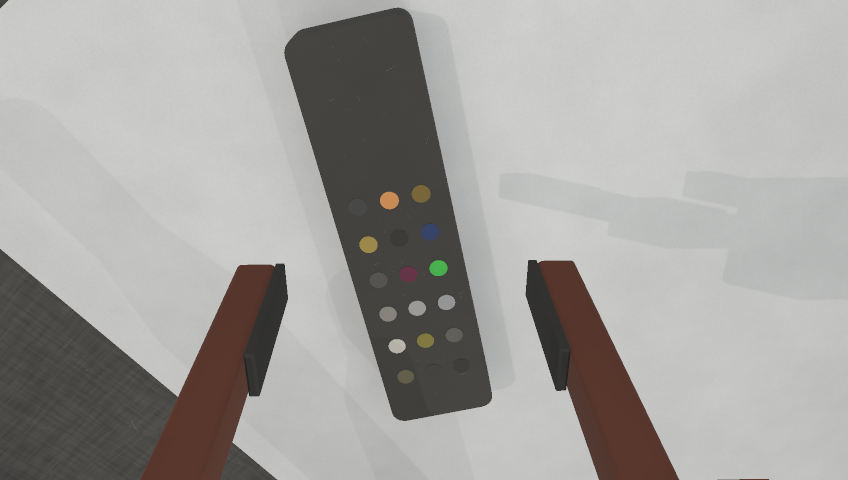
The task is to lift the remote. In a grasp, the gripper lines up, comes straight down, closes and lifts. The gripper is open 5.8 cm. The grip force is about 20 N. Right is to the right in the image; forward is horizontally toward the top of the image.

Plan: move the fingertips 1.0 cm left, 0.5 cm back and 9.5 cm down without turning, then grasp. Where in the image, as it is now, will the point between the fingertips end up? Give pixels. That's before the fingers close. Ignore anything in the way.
(379, 166)

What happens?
It's held firmly, and lifts cleanly.

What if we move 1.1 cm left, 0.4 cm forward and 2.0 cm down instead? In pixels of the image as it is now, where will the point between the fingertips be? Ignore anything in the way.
(365, 227)

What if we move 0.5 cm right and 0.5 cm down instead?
(425, 268)

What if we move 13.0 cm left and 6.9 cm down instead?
(8, 181)

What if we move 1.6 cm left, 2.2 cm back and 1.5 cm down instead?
(348, 321)
